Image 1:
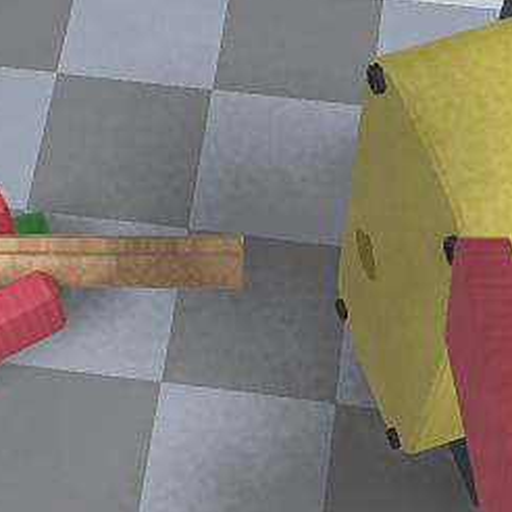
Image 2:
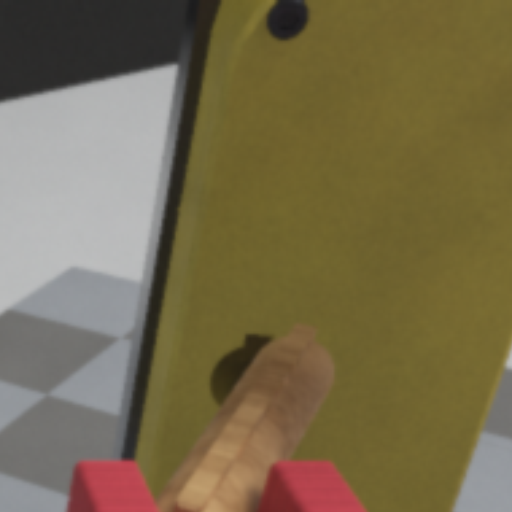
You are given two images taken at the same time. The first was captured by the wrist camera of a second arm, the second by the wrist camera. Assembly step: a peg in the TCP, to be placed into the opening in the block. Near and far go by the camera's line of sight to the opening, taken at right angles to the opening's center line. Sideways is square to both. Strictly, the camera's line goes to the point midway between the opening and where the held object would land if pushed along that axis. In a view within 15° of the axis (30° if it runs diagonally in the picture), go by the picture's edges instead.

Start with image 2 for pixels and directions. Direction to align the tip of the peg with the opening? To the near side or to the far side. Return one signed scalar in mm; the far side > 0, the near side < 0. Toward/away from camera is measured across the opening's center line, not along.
+11.1
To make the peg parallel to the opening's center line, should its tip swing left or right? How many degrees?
Left, 18°
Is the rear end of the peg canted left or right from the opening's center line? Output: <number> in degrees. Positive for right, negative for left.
-18
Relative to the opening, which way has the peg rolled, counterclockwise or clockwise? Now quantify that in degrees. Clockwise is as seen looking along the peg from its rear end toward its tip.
Clockwise, 2°
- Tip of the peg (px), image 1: [243, 261]
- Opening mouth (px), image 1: [365, 254]
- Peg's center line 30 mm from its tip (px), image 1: [62, 261]
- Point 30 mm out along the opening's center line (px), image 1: [205, 304]
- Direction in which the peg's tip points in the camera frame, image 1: [1.00, 0.01, -0.03]
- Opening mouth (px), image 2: [249, 380]
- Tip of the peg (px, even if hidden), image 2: [293, 371]
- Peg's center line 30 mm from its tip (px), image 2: [215, 494]
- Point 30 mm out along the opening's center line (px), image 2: [271, 496]
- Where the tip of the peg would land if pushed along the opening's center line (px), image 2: [274, 291]
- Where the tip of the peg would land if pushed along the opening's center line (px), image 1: [373, 222]
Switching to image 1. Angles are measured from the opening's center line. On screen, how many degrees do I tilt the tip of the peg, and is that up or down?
17°, up
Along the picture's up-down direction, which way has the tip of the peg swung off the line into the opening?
Downward
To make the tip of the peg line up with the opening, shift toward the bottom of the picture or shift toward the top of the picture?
Down
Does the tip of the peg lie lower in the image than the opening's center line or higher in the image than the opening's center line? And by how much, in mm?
Higher, 4.9 mm
